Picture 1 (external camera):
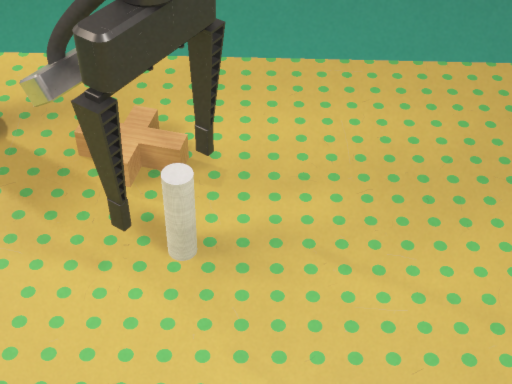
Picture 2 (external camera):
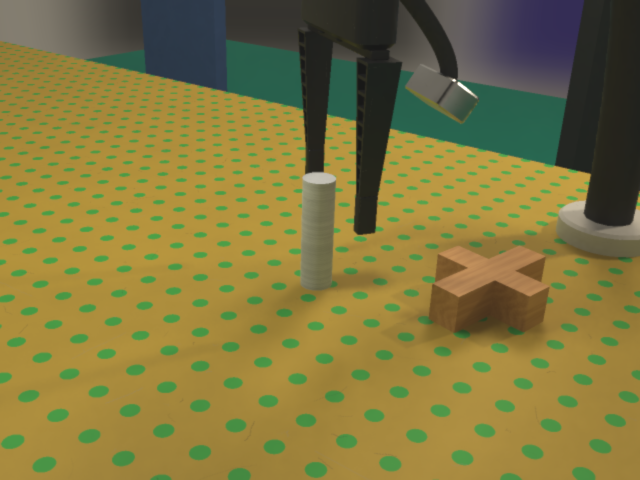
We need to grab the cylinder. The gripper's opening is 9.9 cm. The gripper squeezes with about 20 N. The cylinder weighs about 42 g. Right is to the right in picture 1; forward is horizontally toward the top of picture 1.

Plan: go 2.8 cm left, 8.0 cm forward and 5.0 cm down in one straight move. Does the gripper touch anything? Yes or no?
Yes
